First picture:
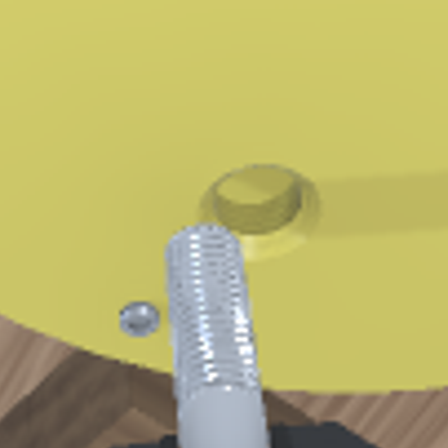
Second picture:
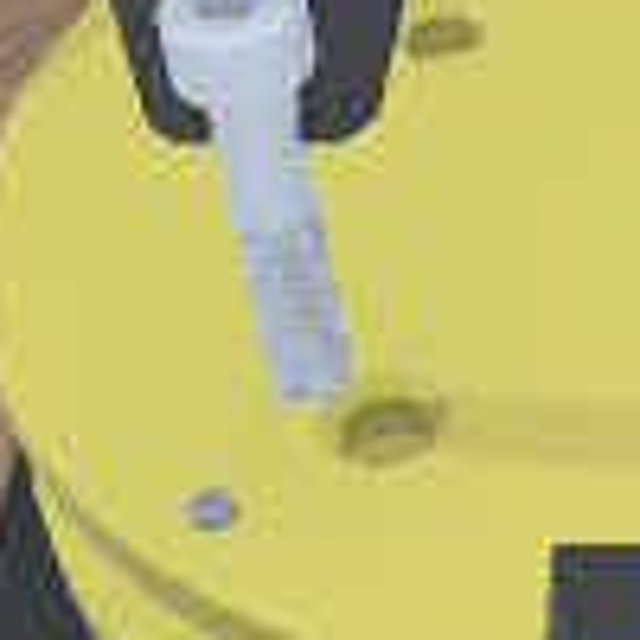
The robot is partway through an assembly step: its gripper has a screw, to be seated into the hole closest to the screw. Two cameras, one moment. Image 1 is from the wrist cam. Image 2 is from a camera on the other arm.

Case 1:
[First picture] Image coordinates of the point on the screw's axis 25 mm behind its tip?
(224, 439)

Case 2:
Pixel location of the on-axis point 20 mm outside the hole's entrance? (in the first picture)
(282, 352)

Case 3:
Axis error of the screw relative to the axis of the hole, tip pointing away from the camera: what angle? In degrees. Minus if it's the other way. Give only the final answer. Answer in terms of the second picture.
0.0

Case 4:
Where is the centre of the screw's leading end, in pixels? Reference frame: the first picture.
(202, 251)

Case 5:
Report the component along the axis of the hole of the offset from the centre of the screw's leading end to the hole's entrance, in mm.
5 mm

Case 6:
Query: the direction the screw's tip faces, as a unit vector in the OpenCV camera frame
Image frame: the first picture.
[-0.03, -0.63, 0.77]

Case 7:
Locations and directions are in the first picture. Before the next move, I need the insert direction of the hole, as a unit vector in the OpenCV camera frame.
[-0.03, -0.63, 0.77]

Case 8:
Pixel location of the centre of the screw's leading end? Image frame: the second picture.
(311, 377)

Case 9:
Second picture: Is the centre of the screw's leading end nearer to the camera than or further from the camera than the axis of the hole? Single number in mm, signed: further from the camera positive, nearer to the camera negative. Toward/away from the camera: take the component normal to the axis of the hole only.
+2

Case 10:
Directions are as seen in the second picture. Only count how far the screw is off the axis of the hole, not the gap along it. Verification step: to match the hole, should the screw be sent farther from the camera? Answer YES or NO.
NO

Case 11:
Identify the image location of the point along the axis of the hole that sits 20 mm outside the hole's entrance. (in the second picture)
(353, 264)

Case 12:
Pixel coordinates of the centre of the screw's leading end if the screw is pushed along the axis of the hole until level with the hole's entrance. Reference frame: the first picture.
(199, 218)

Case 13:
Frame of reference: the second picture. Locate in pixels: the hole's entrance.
(383, 418)

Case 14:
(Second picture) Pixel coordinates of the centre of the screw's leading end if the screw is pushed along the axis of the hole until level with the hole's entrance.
(319, 414)

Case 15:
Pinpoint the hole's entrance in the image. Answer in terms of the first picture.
(259, 213)
